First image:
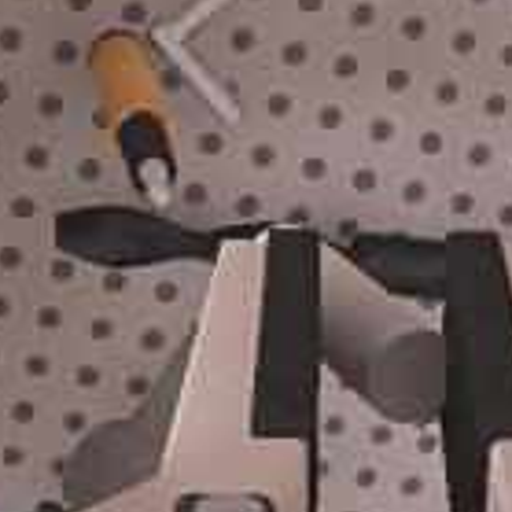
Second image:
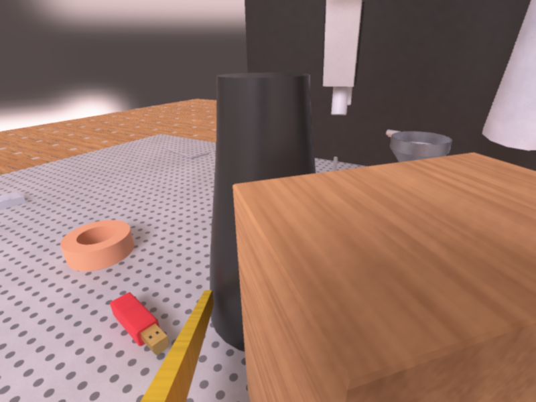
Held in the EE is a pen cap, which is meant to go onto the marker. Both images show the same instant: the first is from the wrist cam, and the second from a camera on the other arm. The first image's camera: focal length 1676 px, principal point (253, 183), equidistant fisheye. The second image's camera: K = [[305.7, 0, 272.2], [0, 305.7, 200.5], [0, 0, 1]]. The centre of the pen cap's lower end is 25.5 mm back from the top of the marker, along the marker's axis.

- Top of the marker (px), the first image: (161, 197)
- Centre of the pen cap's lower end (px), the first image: (282, 264)
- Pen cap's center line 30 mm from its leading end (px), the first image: (404, 370)
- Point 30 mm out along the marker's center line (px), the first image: (191, 290)
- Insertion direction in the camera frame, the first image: [-0.16, -0.32, 0.93]
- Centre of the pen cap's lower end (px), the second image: (338, 114)
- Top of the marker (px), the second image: (335, 157)
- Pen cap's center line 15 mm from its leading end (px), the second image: (340, 90)
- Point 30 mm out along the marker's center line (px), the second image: (339, 110)
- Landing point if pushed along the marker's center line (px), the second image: (335, 152)
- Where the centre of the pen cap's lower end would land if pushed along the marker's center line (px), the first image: (246, 189)

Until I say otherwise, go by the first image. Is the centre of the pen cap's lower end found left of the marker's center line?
No

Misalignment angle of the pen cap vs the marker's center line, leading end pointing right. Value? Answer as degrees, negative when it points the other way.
-13

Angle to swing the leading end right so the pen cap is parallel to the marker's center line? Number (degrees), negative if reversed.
+13
